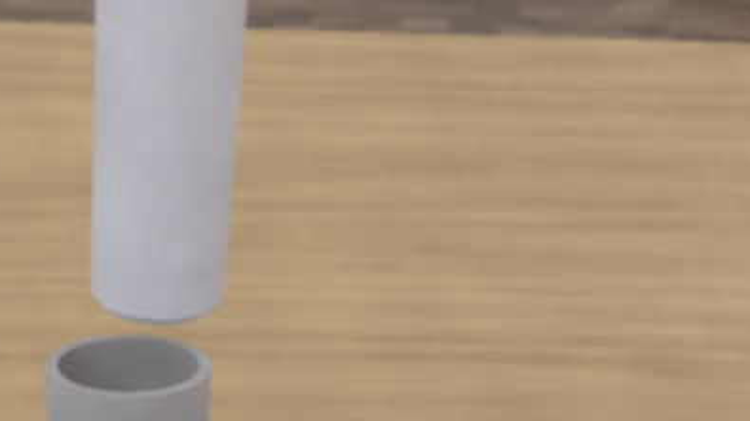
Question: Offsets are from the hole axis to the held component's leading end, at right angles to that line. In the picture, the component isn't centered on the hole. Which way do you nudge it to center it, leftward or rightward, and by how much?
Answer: Leftward, 3 mm
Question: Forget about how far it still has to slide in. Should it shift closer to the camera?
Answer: Yes
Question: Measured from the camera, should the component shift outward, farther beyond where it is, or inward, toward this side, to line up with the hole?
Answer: Inward
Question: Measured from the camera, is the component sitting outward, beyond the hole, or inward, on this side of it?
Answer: Outward
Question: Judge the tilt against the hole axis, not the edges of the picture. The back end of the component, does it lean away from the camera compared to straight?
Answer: No
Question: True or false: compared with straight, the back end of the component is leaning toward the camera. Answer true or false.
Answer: true
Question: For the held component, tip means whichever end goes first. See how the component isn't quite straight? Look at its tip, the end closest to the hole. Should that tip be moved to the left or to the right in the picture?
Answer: Right
